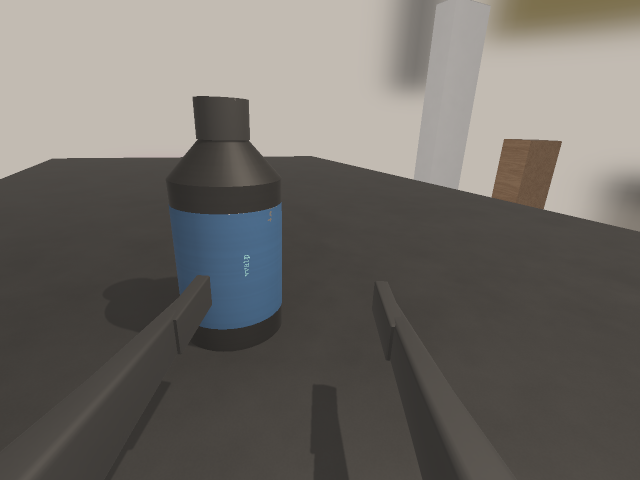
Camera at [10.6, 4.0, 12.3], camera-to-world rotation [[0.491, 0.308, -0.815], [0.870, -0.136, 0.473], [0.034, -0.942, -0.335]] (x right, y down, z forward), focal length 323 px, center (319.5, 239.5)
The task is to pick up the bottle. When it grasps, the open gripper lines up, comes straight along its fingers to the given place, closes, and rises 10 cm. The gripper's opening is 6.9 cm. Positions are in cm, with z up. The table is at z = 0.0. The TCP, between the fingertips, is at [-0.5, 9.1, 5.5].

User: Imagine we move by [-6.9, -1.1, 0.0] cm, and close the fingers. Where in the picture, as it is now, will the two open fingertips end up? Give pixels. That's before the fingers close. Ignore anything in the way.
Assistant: [166, 242] and [284, 246]

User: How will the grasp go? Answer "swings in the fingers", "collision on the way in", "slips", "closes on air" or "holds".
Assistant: holds
